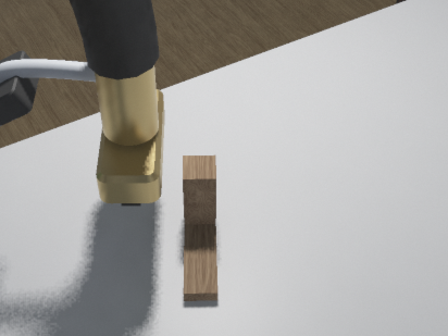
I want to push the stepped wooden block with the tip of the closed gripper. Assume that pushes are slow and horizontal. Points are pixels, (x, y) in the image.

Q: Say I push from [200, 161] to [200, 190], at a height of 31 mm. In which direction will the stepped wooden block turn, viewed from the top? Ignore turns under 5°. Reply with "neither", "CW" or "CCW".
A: neither
